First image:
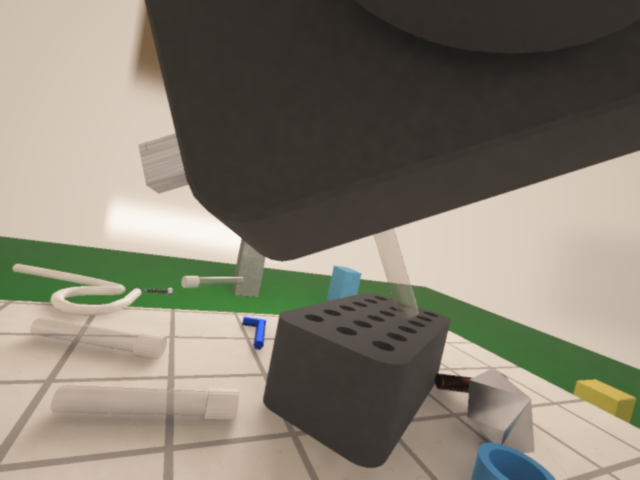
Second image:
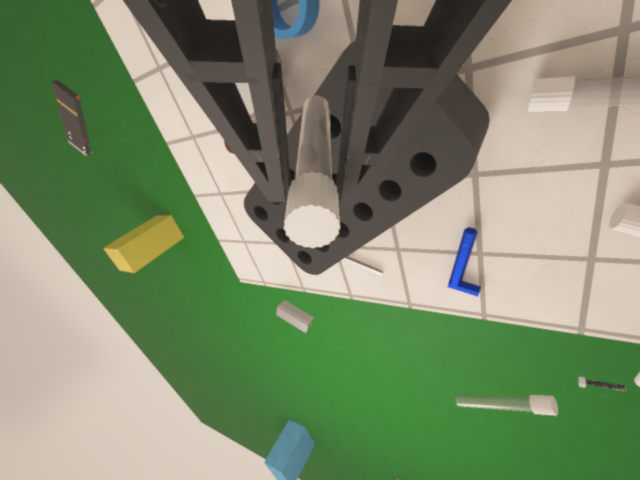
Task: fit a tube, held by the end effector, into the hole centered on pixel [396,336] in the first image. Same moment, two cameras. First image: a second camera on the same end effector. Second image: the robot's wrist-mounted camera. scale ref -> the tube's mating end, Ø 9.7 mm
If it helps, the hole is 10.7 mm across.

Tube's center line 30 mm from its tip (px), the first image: (390, 253)
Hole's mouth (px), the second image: (330, 126)
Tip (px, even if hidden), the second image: (316, 107)
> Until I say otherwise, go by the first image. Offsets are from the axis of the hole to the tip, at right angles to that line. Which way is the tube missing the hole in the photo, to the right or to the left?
It's missing it to the right.
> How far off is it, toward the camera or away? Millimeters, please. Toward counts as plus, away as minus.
+12 mm
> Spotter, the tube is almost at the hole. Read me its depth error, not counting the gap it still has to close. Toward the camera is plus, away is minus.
+12 mm
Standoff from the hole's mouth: 15 mm
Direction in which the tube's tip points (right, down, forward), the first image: [0.30, 0.95, 0.05]
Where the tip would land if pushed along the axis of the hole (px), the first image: (401, 346)
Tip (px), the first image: (408, 314)
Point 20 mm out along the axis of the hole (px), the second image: (306, 142)
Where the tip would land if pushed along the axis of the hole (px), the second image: (334, 97)
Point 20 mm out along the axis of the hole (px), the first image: (405, 298)
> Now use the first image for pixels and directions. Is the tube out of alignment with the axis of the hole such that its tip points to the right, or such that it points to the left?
Right
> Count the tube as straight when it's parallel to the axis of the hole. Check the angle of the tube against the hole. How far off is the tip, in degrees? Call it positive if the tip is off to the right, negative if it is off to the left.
+27°
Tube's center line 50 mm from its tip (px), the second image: (313, 178)
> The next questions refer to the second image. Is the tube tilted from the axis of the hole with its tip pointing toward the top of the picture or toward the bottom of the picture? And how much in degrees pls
Up, 19°
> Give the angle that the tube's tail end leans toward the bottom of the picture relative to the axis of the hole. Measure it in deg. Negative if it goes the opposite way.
+19
